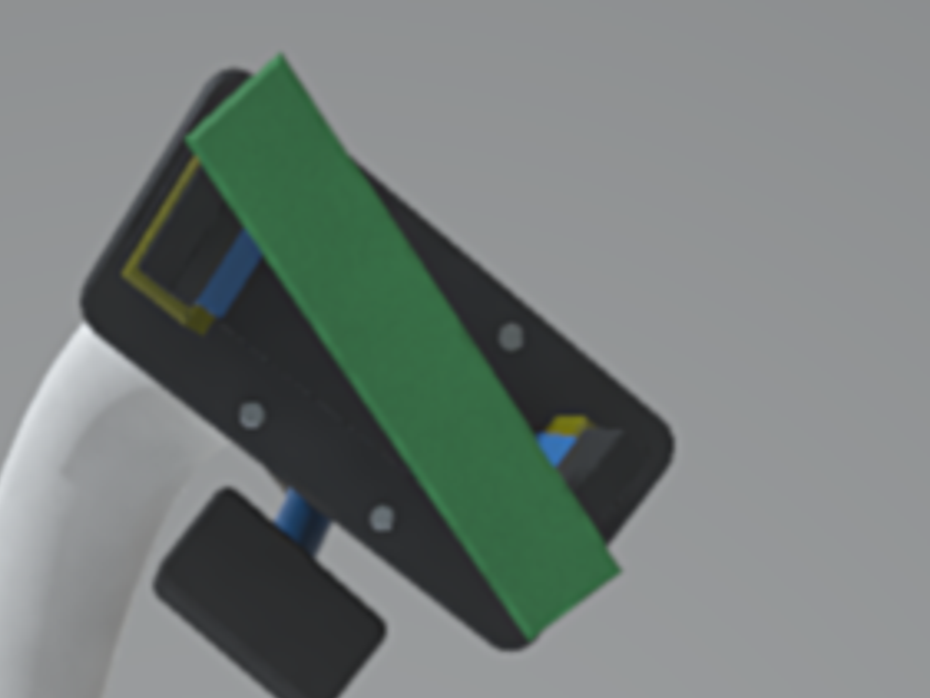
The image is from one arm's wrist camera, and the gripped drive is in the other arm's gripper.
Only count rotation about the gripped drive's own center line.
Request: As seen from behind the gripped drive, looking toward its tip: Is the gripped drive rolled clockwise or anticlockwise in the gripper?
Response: anticlockwise
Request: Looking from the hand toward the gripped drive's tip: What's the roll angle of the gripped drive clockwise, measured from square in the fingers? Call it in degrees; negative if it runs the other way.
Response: -16
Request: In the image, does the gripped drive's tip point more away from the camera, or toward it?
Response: toward
